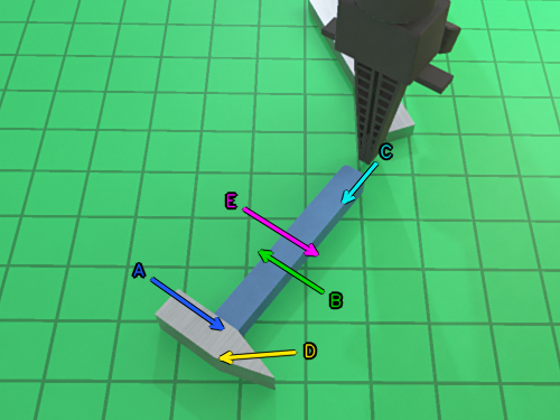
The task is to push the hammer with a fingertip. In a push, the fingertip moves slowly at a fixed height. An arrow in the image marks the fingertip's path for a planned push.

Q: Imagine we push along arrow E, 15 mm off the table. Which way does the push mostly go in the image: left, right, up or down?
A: right

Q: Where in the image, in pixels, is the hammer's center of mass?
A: [219, 327]

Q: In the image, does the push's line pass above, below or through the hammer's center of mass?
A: Above it

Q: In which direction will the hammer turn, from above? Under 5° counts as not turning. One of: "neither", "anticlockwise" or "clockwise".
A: clockwise
